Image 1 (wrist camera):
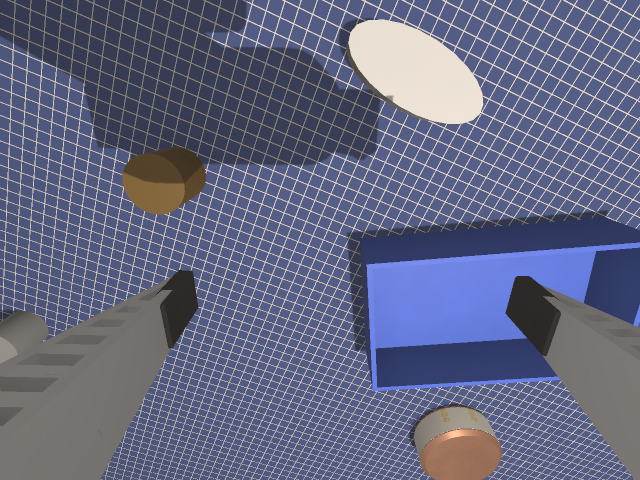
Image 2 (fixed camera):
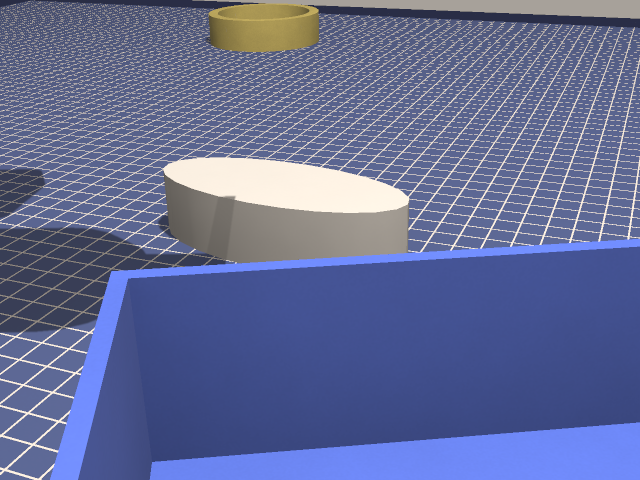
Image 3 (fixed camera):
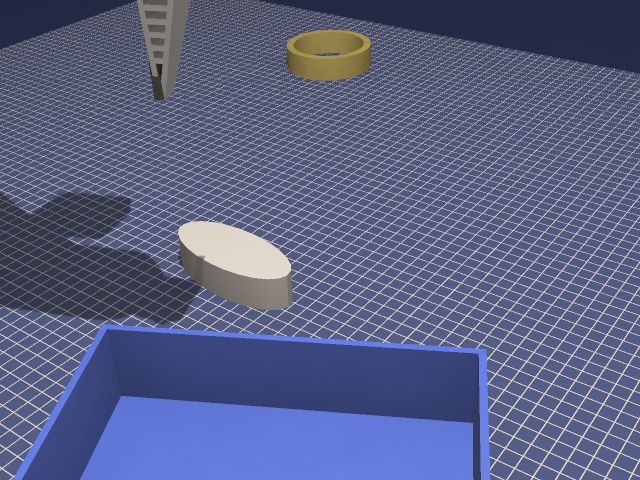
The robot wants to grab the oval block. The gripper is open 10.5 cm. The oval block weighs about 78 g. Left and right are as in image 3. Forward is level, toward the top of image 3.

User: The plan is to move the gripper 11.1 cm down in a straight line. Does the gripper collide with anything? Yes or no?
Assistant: No
